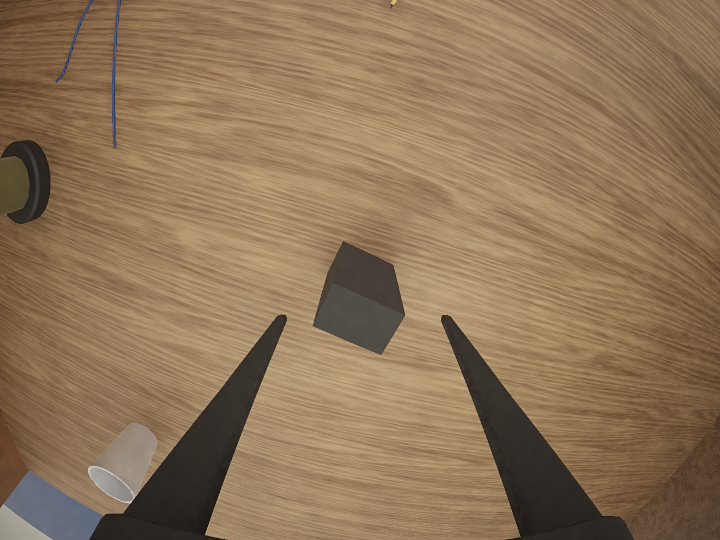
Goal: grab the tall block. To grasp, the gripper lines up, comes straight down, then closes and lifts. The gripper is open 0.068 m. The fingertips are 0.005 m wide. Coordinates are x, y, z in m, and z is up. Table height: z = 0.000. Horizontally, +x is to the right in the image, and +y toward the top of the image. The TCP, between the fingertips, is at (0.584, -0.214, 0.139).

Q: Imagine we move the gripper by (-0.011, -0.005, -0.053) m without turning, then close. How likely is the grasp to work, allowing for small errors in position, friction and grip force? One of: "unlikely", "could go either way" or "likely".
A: unlikely

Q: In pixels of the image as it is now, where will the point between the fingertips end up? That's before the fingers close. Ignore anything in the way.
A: (345, 284)

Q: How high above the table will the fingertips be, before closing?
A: 0.085 m
